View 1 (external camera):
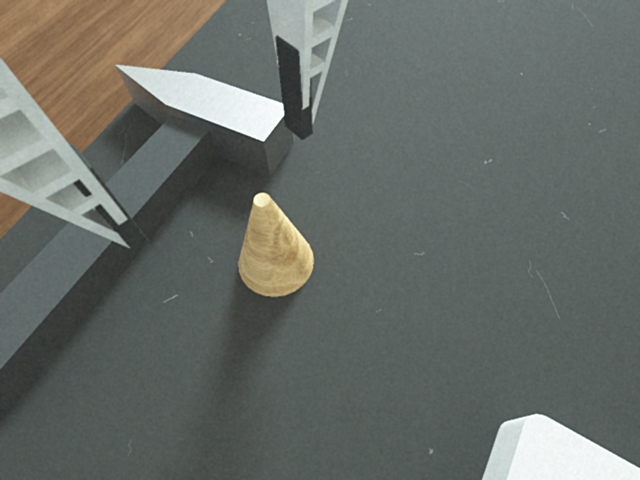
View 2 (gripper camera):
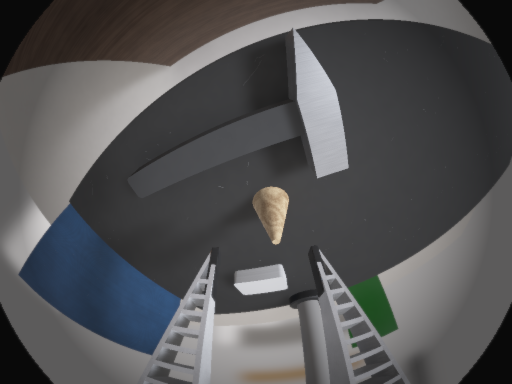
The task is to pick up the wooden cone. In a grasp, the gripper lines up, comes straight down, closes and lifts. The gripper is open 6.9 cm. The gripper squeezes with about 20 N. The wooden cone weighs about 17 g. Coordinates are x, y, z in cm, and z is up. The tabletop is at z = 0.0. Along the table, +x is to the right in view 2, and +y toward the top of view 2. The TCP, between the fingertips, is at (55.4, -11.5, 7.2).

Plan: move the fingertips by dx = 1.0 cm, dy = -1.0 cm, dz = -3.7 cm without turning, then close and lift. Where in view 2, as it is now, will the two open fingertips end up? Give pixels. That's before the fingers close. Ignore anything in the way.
(237, 227) and (308, 225)

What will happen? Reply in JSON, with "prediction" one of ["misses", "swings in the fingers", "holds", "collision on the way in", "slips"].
{"prediction": "holds"}
